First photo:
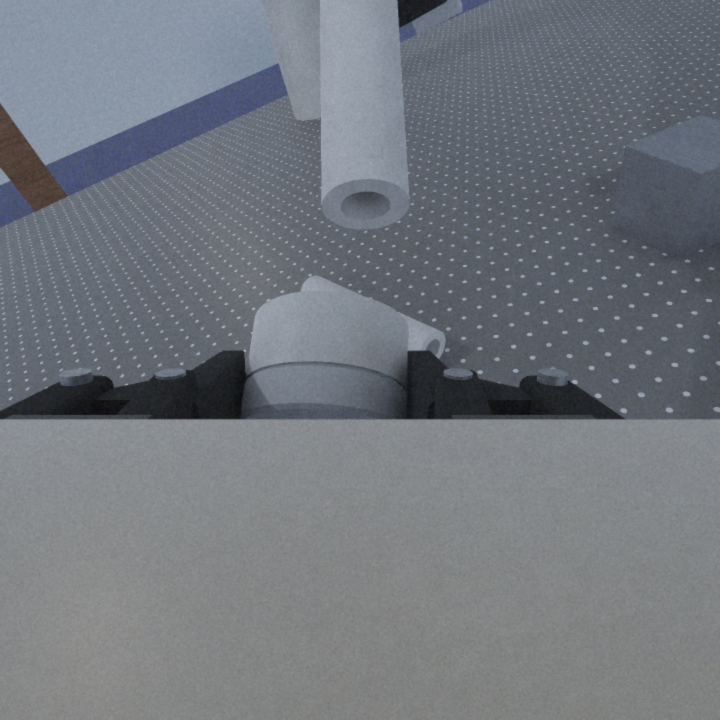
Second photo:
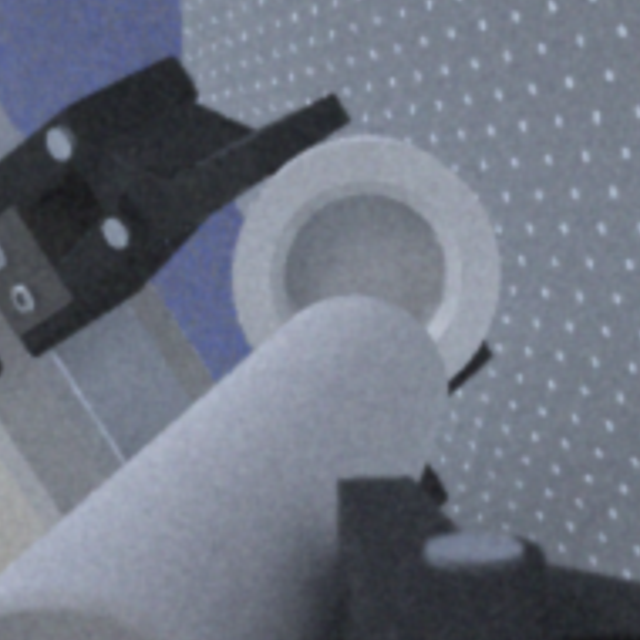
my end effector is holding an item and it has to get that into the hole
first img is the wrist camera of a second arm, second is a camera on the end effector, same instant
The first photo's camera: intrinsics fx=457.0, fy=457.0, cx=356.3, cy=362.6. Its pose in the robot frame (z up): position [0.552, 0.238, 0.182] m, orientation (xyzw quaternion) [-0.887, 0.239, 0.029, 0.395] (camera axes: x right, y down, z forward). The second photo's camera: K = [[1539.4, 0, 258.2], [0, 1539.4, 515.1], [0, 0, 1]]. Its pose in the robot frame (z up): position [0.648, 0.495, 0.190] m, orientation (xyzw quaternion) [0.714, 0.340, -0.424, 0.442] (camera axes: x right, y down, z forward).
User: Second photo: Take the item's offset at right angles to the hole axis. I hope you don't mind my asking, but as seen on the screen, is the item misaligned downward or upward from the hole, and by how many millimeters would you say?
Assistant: Downward, 8.7 mm
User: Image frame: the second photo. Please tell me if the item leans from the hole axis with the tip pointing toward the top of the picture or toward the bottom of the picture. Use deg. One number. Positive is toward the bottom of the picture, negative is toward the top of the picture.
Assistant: 0
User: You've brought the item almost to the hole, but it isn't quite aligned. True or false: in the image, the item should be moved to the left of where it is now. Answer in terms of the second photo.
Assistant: False
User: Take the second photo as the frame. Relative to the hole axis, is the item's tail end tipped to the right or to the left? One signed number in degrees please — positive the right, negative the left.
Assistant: -9
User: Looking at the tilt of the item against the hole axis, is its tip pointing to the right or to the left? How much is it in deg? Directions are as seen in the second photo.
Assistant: 9 degrees right
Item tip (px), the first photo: (365, 206)
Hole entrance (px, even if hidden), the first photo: (332, 330)
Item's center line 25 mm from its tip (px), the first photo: (362, 120)
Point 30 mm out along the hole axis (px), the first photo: (340, 225)
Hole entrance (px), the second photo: (365, 278)
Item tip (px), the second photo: (354, 388)
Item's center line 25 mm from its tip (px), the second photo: (319, 438)
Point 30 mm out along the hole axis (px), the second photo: (372, 312)
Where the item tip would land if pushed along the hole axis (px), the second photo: (349, 343)
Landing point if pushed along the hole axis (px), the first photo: (358, 318)
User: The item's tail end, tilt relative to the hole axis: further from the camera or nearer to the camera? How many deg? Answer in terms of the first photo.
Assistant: 8 degrees nearer
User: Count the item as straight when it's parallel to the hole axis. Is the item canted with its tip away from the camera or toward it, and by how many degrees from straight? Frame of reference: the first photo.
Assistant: Tip away from the camera, 8°
